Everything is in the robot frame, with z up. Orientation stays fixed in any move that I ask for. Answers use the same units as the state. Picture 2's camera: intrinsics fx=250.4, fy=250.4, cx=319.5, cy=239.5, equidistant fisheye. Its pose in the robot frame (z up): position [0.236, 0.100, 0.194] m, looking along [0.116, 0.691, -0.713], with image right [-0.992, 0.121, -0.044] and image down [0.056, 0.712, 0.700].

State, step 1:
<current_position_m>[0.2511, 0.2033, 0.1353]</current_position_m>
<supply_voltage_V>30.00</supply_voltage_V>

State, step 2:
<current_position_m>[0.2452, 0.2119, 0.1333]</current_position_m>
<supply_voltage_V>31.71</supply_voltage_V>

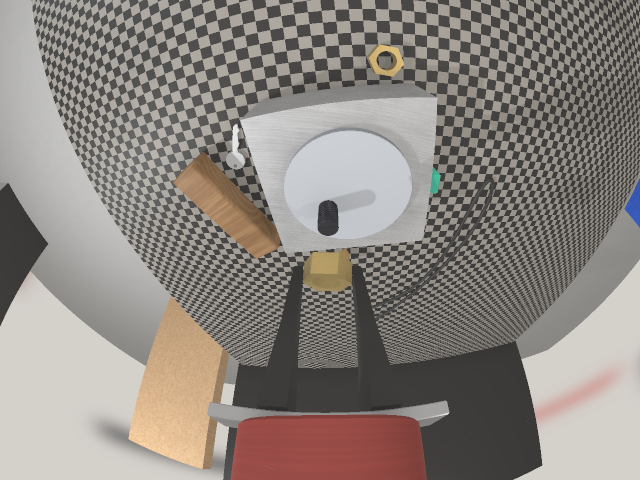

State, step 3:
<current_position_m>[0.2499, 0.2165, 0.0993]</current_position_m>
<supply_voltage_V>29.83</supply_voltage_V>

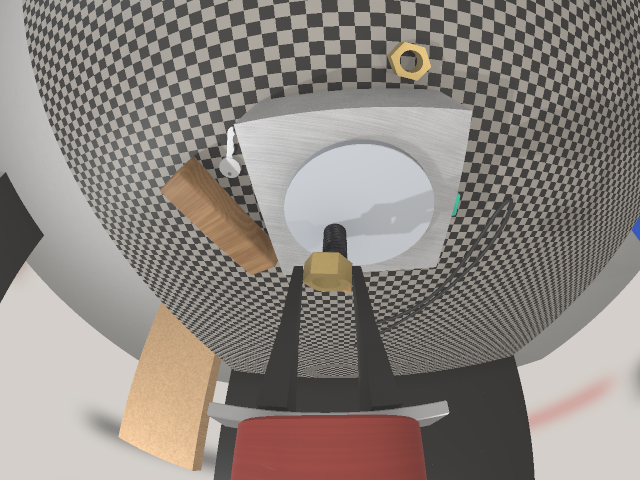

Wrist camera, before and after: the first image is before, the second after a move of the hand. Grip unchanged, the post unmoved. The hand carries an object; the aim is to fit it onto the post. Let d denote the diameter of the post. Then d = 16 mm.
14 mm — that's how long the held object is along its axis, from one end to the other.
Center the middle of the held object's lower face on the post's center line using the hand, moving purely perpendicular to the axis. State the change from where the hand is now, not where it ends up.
[-0.0038, 0.0013, 0.0000]
